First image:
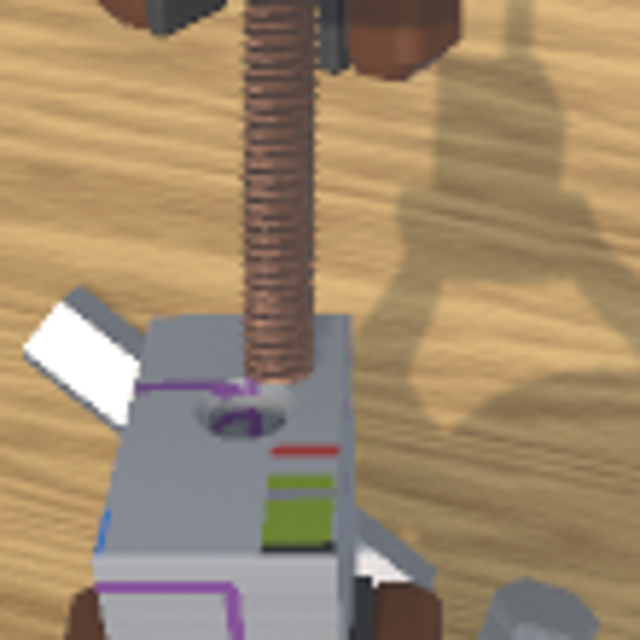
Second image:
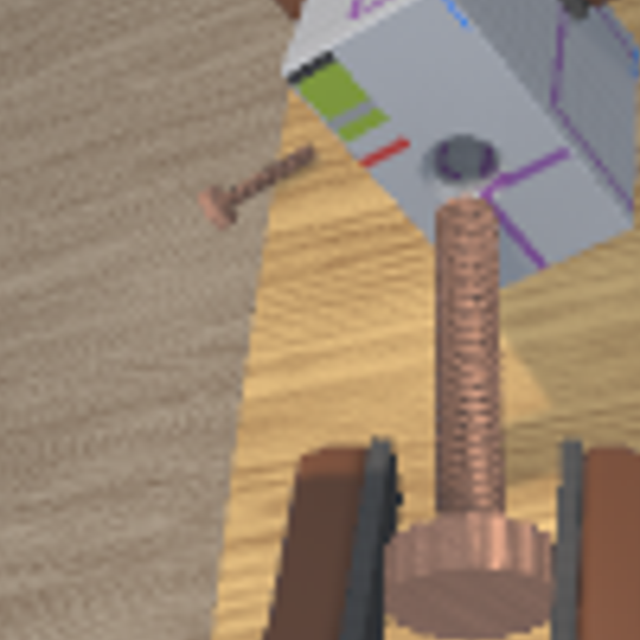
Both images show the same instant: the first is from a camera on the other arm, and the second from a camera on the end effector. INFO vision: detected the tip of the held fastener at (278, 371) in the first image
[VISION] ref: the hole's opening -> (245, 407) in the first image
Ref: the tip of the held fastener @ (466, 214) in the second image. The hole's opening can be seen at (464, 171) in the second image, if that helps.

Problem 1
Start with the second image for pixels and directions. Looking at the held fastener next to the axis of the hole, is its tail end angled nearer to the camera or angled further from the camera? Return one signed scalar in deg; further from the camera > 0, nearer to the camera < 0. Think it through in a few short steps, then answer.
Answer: Tip at (466, 214)
30 mm back along its center line: (470, 498)
If it were straight, that would be at (431, 452)
The difference has a component of 46.6 px further from the camera
At about 8.16 px/mm, that's 46.6 / 8.16 = 5.7 mm
Its tail end leans asin(5.7 / 30) = 11° that way, so its tip points nearer to the camera
So: 11
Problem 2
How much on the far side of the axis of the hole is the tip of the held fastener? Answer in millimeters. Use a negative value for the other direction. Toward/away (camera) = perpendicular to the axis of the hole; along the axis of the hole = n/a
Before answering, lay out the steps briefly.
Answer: The second image: tip at (466, 214), hole at (464, 171)
The first image: tip at (278, 371), hole at (245, 407)
Let g be the gap along the axis, d the offset away from the second image's camera, and s the offset to the right in the second image
s ≈ 0.8 mm
In the second image it looks 4.0 mm out along the axis: 0.61 g + 0.79 d = 4.0
In the first image it looks 2.9 mm across the axis (right is positive): 0.77 d - 0.64 s = 2.9
Solving: g = 0.8 mm, d = 4.4 mm
So: 4.4
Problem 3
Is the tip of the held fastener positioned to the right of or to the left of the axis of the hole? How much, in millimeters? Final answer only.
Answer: 0.8 mm right
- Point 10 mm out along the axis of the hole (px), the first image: (236, 302)
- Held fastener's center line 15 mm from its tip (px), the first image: (278, 193)
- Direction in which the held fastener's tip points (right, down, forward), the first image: [-0.04, 0.86, 0.51]
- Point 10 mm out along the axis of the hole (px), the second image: (453, 240)
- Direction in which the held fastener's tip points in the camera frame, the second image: [-0.07, -0.86, 0.51]
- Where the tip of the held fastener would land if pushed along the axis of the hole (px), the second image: (467, 209)
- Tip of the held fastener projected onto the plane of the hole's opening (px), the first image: (279, 379)
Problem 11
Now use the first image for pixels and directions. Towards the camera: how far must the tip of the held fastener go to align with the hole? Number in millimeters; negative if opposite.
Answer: 3.5
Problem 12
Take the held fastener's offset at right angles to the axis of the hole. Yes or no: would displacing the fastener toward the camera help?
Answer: Yes
